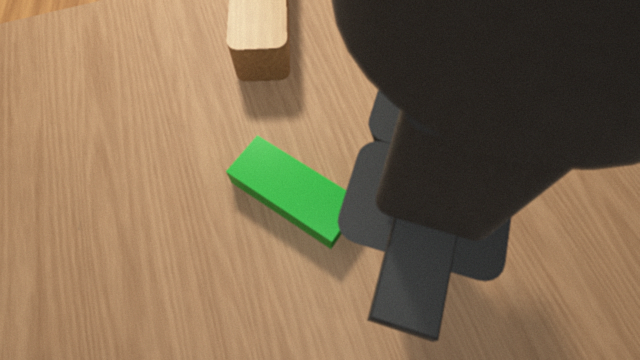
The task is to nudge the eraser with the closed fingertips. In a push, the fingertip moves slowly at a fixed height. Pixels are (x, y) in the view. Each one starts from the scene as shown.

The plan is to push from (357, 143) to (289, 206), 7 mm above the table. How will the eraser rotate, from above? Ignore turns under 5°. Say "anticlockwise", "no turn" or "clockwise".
clockwise

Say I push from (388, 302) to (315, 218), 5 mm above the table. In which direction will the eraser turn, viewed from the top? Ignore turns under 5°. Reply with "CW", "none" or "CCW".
none

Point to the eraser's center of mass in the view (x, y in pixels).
(293, 190)

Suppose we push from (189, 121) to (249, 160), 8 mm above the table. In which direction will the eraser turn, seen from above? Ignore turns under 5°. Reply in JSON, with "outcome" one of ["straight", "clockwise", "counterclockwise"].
{"outcome": "straight"}

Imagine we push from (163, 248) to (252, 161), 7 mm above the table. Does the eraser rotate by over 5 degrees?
Yes

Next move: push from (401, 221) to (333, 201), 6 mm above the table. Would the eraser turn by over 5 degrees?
No.
